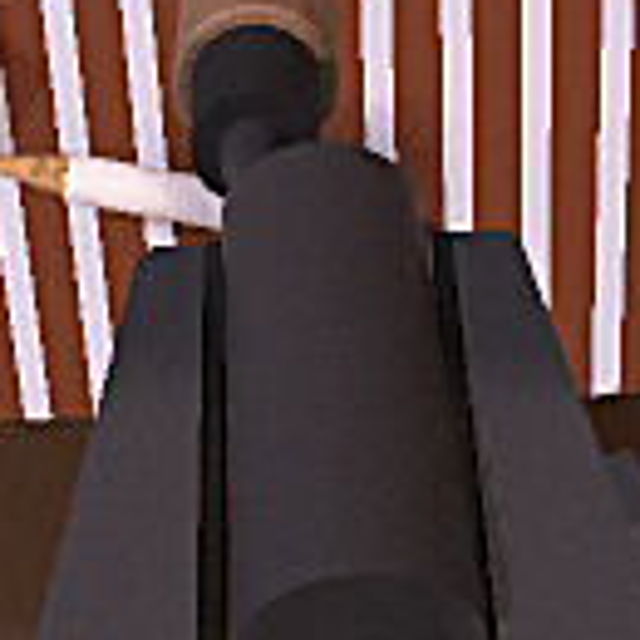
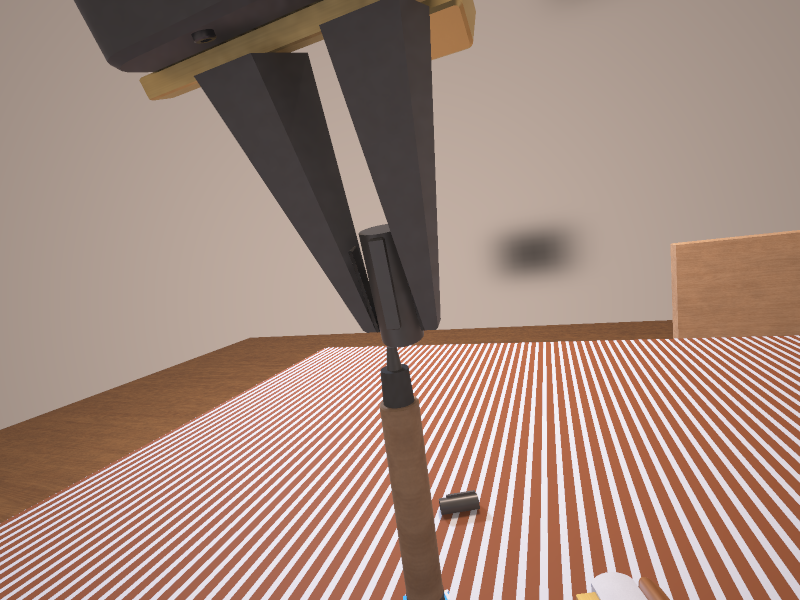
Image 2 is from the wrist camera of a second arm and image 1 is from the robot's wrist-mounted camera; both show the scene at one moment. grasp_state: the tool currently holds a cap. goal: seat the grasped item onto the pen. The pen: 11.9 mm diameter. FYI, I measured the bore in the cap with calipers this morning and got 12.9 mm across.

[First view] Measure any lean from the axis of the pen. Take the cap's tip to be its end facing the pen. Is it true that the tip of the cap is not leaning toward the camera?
No
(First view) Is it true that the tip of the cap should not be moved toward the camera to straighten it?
Yes
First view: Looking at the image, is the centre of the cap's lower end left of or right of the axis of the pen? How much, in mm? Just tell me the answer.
Right, 5 mm
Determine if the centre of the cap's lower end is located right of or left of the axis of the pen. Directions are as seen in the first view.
Right
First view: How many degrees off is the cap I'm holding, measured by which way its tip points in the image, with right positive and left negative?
-3°
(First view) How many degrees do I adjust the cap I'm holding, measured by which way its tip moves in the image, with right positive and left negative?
3°
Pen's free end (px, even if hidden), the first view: [253, 199]
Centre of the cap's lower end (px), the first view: [320, 216]
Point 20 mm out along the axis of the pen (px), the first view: [249, 333]
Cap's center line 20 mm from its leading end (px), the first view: [338, 407]
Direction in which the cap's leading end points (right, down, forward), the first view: [-0.01, -0.68, 0.74]
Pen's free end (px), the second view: [391, 346]
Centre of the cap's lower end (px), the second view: [403, 337]
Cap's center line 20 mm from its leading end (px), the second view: [393, 286]
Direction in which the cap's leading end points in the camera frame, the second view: [0.18, 0.92, 0.36]
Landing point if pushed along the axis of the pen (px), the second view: [404, 345]
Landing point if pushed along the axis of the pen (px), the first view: [319, 197]
